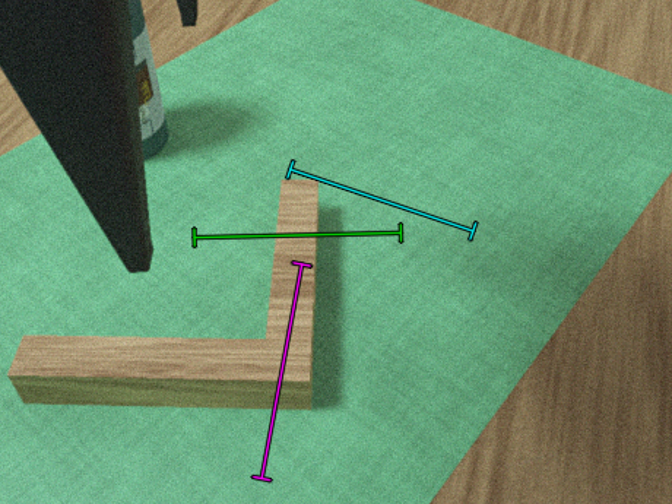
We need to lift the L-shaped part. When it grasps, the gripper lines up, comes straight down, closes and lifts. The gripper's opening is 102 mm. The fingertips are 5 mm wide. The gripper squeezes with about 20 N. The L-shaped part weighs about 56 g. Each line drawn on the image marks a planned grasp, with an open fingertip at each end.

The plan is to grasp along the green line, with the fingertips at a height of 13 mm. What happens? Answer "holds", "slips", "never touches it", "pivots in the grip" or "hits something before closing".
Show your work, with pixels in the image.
Open fingertips: [194, 237] and [400, 232]
Way in: clear.
The fingers overlap it by 9 mm from their tips.
Width at the pads: 18 mm
Once gripped, the pads press on it head-on.
Weight: about 56 g
Center of mass: [228, 321], 58 mm horizontally from the middle of where it's gripped
The pads can hold that.
Answer: holds
